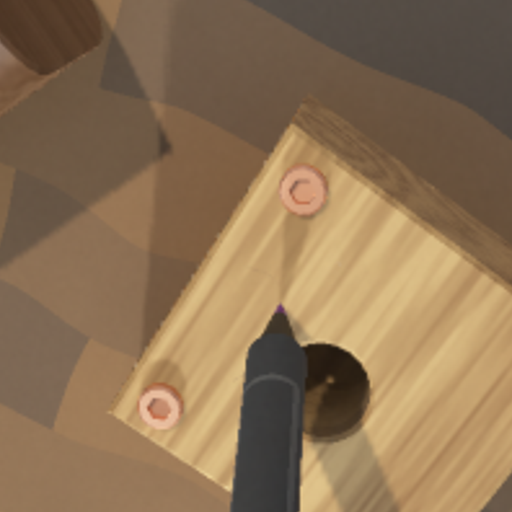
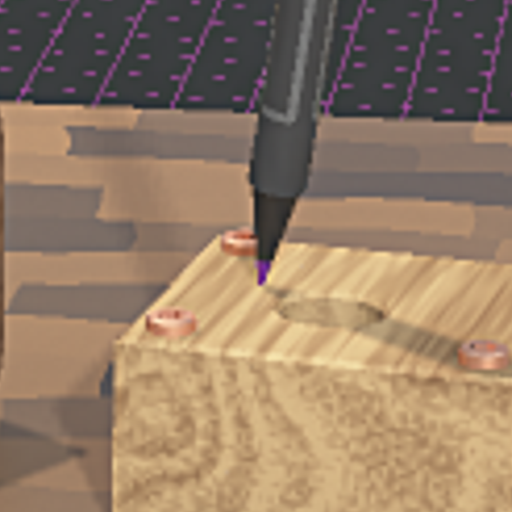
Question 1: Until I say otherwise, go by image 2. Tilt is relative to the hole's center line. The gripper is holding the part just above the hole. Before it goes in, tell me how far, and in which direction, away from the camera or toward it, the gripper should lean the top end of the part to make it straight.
10 degrees, away from the camera

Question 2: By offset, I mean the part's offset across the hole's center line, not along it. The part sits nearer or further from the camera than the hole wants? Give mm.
Further, 8.9 mm.

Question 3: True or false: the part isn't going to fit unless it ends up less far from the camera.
True

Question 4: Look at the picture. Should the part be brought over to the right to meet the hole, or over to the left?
right

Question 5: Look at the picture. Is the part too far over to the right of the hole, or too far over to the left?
left

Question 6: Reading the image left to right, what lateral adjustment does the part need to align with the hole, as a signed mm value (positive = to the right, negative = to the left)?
+8.9 mm

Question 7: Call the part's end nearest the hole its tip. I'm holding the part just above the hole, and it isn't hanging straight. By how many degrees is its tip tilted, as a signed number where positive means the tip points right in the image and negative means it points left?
-7°
